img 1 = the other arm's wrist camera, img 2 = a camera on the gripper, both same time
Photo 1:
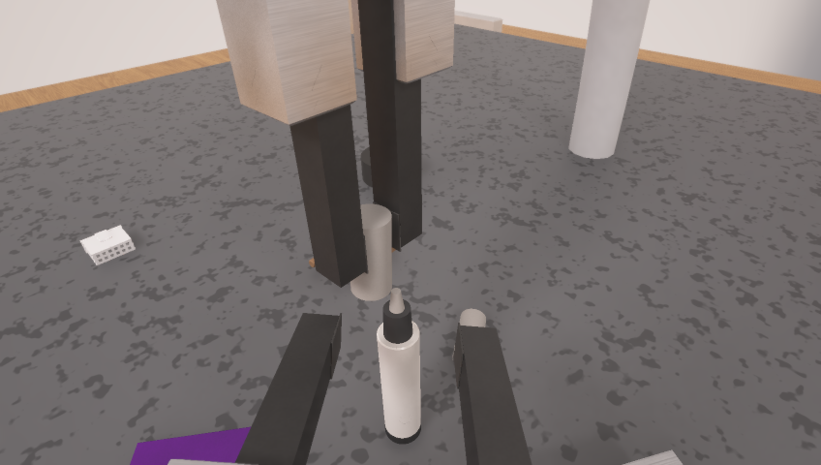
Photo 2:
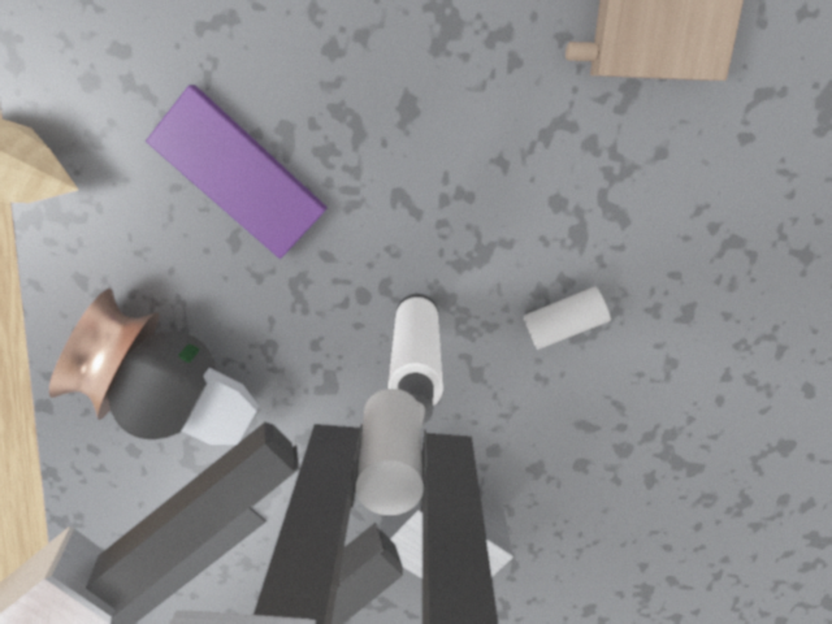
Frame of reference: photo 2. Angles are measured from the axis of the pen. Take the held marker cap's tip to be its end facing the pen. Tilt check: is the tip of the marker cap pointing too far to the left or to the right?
left
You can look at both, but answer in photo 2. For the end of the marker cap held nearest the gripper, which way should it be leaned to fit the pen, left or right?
left
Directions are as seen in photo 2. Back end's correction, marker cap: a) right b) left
b
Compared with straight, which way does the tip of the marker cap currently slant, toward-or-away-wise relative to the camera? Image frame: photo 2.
Toward the camera
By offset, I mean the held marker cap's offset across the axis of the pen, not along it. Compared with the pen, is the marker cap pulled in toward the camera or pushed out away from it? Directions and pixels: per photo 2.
Pulled in
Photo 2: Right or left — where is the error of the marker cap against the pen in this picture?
Left
